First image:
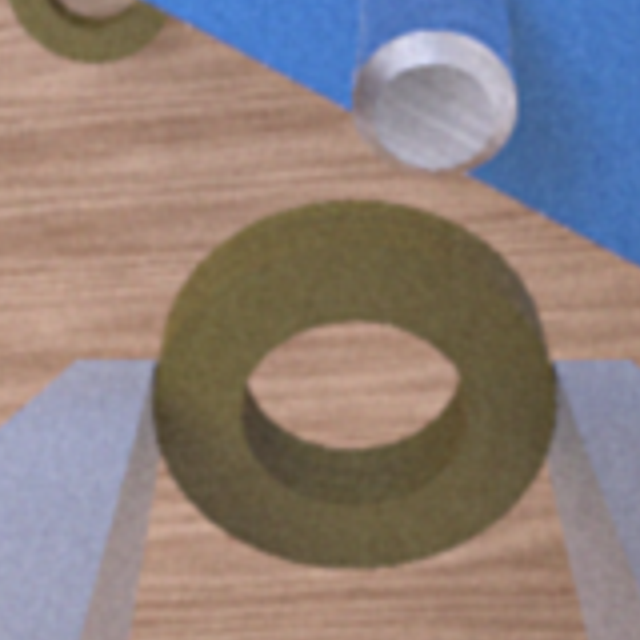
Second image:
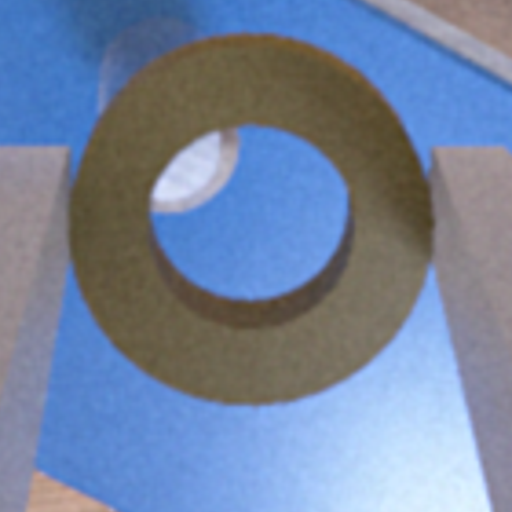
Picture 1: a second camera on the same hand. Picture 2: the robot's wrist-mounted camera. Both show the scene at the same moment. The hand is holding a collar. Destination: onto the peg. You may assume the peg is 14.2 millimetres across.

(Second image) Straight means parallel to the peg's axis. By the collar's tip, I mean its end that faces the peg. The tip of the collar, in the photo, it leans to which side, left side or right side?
right

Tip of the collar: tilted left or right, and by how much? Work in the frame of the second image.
Right by 4°

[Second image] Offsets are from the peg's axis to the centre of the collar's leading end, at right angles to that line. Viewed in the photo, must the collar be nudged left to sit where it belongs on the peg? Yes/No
Yes

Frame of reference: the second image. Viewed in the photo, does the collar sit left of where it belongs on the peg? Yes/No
No

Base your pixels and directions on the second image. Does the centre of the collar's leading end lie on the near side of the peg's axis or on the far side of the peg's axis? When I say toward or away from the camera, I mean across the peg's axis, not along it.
Near side

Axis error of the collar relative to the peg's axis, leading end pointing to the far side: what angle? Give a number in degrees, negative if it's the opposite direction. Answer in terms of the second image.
1
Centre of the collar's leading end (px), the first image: (353, 362)
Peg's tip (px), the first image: (433, 117)
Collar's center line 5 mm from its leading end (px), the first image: (354, 408)
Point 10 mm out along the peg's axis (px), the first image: (433, 175)
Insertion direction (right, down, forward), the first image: [0.07, -0.42, 0.90]
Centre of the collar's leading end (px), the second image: (249, 203)
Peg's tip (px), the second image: (167, 148)
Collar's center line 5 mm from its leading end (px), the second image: (250, 224)
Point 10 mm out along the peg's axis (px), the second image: (170, 179)
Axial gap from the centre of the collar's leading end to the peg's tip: 29.4 mm
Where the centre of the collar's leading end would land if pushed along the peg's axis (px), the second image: (223, 107)
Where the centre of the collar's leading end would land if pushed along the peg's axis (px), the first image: (369, 155)

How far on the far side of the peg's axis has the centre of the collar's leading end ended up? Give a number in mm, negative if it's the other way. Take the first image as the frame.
4.0
